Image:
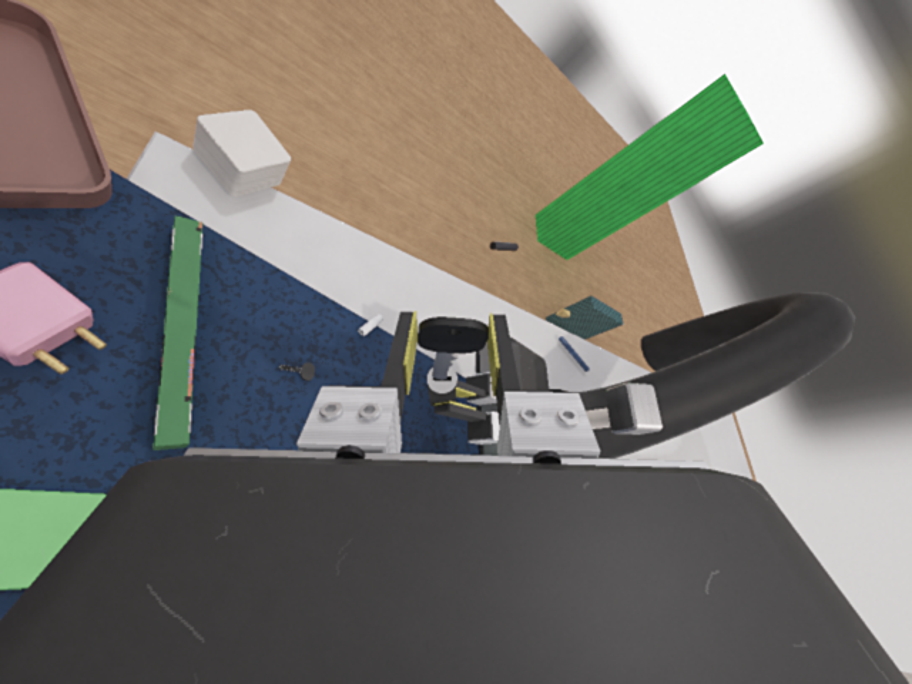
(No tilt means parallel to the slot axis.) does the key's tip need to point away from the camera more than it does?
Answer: no
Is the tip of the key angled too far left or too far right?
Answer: Too far left
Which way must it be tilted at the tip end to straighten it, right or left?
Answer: right
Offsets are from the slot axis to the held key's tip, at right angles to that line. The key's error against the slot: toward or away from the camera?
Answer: Toward
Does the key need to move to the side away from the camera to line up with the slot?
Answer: Yes
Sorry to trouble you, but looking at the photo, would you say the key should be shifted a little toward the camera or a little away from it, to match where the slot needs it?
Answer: away
